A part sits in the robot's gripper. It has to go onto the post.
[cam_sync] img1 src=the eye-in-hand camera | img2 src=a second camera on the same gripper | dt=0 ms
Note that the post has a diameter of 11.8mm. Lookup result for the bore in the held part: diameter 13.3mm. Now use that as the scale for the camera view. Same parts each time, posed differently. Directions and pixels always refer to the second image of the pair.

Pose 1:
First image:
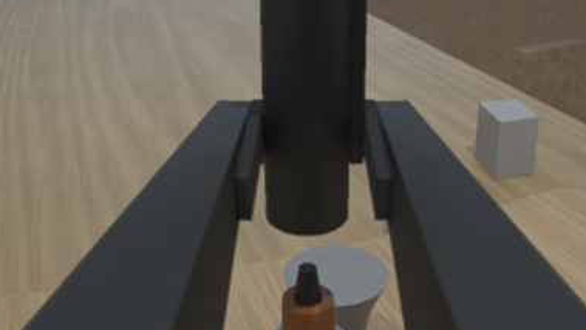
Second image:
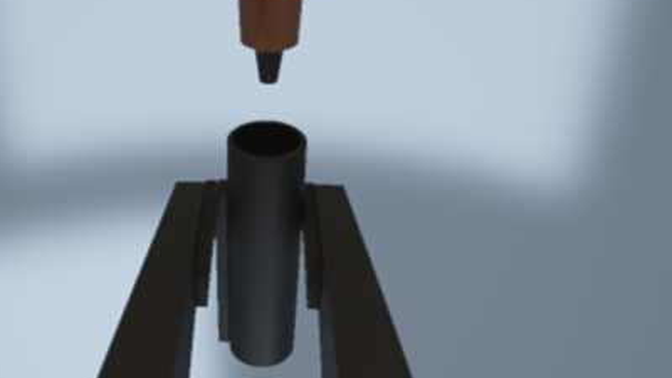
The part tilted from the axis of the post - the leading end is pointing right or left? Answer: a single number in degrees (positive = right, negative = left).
0

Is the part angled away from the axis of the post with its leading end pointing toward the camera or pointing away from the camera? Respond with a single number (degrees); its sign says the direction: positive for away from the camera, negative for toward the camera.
0

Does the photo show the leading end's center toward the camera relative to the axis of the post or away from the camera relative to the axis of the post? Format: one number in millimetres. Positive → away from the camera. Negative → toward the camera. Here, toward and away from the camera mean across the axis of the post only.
0.0
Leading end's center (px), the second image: [266, 138]
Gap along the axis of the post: 12.3 mm

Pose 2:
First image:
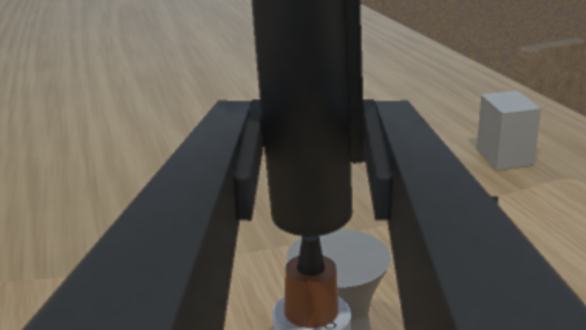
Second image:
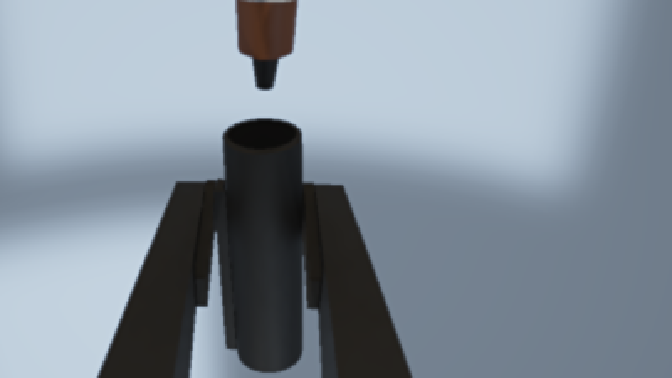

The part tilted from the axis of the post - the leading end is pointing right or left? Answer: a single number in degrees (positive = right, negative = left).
-3

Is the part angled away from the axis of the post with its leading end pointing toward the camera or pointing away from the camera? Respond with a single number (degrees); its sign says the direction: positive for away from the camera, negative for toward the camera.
4

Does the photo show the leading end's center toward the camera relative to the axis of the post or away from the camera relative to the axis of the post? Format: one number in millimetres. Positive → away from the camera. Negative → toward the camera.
-4.3
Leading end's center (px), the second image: [262, 133]
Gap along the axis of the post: 8.0 mm
